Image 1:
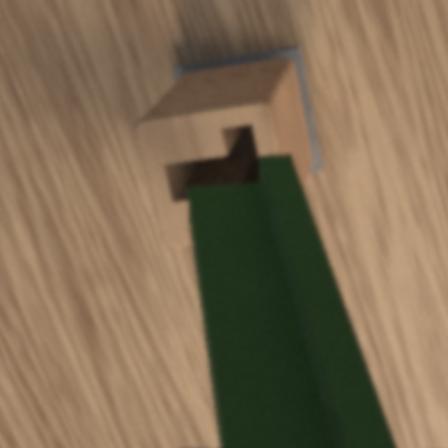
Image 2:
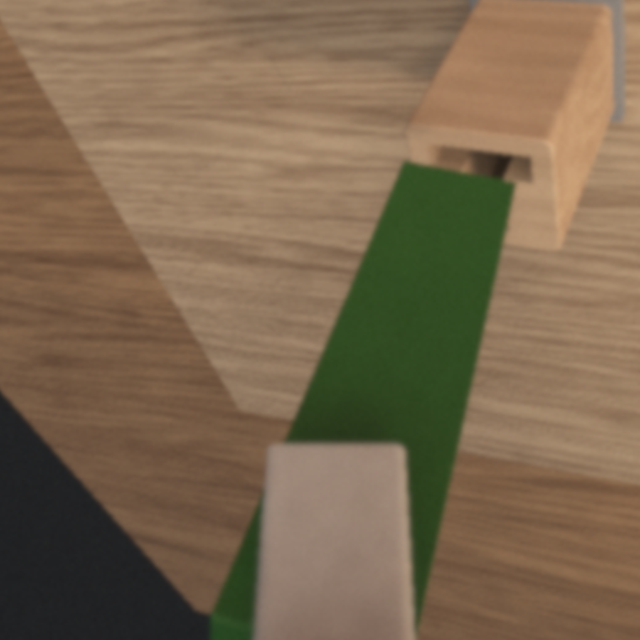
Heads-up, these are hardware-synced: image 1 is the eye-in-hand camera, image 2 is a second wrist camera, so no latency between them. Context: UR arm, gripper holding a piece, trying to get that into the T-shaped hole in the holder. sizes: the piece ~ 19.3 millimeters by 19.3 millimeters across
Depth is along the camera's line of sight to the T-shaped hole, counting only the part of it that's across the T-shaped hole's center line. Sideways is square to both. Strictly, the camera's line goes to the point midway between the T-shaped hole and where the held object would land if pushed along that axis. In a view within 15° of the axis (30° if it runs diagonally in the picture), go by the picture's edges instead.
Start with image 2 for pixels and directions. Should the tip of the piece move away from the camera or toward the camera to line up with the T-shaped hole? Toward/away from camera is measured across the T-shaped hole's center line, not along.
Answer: away
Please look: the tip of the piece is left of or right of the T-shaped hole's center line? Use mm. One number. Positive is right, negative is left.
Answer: -2.9
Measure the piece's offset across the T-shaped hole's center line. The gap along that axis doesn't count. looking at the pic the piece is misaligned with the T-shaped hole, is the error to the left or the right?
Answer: to the left
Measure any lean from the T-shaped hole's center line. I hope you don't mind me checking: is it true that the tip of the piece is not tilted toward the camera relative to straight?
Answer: Yes
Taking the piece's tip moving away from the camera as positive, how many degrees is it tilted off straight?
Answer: 18°
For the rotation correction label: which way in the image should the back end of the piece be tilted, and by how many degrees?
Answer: Left, 5°
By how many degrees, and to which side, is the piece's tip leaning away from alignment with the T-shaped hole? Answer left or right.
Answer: 5 degrees, left
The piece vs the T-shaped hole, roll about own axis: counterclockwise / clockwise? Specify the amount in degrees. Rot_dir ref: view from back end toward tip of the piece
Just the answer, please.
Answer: clockwise, 12°
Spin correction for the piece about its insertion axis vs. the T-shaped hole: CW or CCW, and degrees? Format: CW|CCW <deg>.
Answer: CCW 12
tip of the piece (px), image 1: [239, 200]
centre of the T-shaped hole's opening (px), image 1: [214, 177]
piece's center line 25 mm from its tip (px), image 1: [256, 274]
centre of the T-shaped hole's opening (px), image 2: [483, 190]
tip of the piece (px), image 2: [452, 218]
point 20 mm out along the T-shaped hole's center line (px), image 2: [447, 265]
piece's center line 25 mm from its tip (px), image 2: [426, 300]
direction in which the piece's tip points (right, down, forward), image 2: [0.25, -0.51, 0.82]
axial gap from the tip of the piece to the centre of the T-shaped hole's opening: 15.8 mm
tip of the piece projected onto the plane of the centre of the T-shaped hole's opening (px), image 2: [480, 158]
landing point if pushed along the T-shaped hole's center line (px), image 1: [252, 173]
